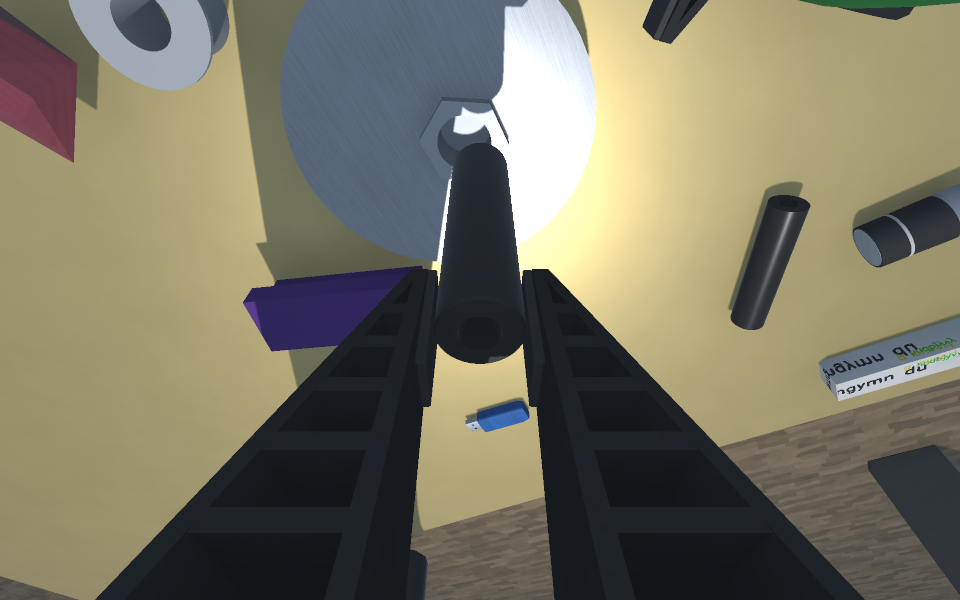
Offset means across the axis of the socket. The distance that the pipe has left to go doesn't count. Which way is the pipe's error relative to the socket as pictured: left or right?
Right
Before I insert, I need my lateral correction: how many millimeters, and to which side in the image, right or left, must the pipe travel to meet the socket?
6.6 mm, left
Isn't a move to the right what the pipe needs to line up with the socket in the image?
No
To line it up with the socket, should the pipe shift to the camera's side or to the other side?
the other side
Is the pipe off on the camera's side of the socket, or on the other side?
the camera's side
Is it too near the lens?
Yes
